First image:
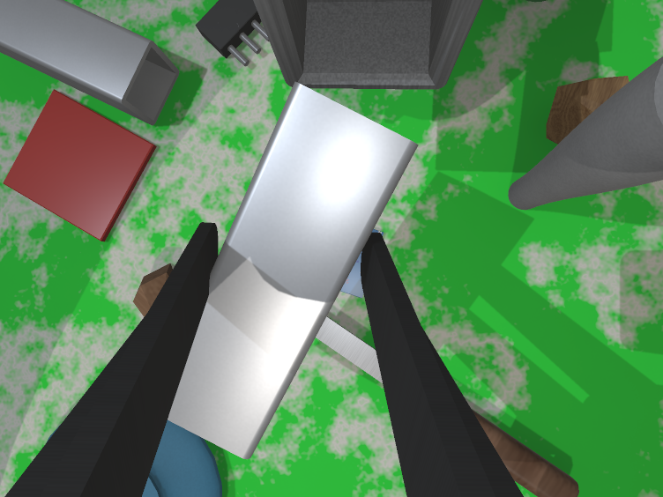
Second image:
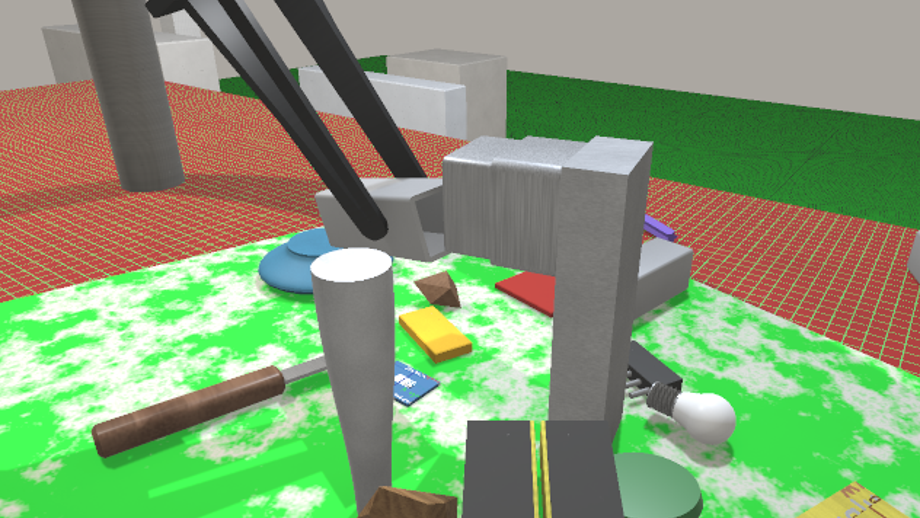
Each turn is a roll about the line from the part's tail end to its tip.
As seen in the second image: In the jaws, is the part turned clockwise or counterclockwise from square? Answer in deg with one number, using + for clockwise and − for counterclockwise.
+10.9

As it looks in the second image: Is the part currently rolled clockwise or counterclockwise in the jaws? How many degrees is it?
10.9 degrees clockwise

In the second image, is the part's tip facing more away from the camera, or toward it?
Toward

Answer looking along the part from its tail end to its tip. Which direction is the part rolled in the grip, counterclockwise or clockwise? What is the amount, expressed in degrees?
10.9 degrees counterclockwise
